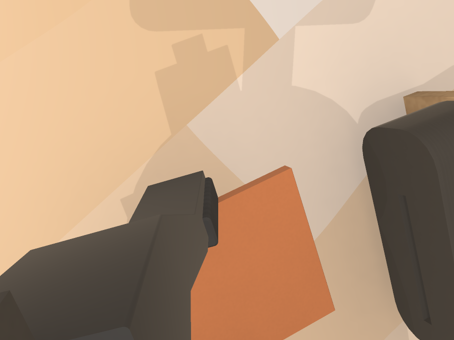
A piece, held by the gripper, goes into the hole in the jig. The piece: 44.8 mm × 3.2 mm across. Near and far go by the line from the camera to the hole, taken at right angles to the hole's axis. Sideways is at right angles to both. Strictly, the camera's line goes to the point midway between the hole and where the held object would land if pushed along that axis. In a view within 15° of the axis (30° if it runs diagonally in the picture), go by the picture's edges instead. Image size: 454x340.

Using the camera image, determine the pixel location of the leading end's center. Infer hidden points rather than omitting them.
(311, 240)
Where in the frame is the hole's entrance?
(415, 260)
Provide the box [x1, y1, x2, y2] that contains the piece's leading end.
[285, 165, 335, 310]
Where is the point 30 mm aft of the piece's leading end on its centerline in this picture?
(212, 292)
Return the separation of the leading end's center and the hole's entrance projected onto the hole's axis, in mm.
35.7 mm
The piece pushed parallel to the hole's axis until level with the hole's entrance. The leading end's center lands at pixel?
(419, 193)
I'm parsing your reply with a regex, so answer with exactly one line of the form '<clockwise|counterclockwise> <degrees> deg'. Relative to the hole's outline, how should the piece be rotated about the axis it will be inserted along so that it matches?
counterclockwise 4 deg
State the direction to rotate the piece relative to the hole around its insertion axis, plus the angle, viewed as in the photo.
counterclockwise, 4°
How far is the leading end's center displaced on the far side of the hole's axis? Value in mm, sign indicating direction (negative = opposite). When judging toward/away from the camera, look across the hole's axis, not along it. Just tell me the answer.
-19.4
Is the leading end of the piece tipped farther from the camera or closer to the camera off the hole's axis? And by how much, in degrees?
Closer, 2°
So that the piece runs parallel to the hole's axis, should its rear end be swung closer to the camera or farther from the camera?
Closer
